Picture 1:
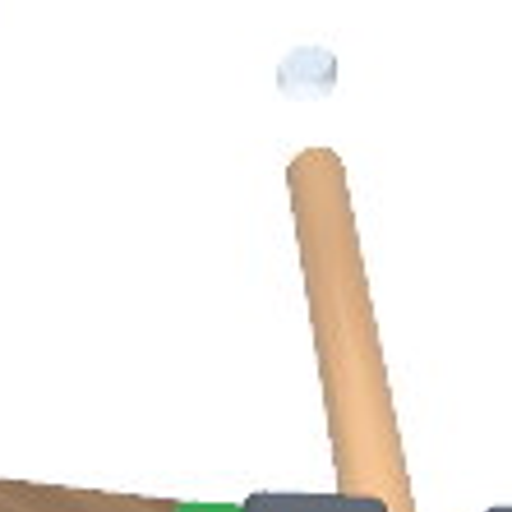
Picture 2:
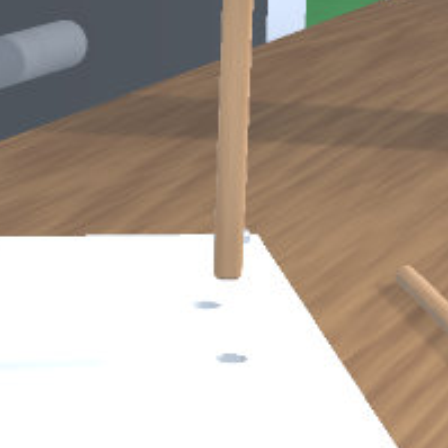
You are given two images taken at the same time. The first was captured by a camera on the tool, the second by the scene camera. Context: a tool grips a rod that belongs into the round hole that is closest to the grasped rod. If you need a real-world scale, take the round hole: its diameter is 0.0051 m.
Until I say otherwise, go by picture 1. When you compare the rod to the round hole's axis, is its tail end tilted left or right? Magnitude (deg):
0°
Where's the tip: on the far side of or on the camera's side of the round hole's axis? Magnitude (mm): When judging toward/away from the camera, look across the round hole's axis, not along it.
Far side, 1 mm
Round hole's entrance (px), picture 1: (307, 74)
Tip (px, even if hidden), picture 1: (314, 169)
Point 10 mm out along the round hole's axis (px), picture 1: (319, 141)
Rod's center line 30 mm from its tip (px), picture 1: (362, 428)
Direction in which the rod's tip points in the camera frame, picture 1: [-0.01, -0.74, 0.68]
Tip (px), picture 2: (227, 277)
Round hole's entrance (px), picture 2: (230, 358)
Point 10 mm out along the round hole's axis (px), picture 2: (232, 295)
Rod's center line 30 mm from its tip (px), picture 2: (235, 78)
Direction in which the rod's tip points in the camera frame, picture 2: [0.00, 0.95, 0.31]
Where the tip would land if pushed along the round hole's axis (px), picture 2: (225, 357)
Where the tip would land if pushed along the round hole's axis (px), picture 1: (299, 82)
